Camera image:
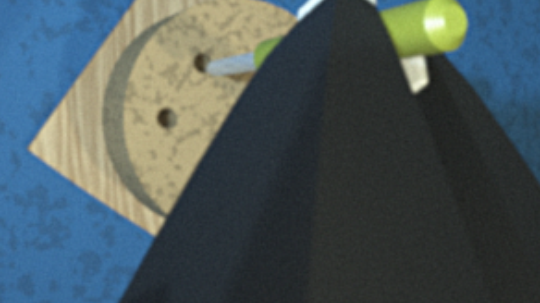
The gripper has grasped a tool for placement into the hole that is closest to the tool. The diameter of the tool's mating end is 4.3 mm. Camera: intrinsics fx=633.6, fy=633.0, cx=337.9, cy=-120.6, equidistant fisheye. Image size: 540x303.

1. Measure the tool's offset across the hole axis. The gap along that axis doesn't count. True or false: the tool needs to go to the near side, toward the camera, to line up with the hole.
False

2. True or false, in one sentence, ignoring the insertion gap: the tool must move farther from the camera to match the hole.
True, it must move farther from the camera.

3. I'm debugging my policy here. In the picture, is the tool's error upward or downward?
Downward

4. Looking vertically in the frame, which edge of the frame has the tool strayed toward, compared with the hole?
The bottom edge

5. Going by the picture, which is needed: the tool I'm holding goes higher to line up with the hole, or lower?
higher
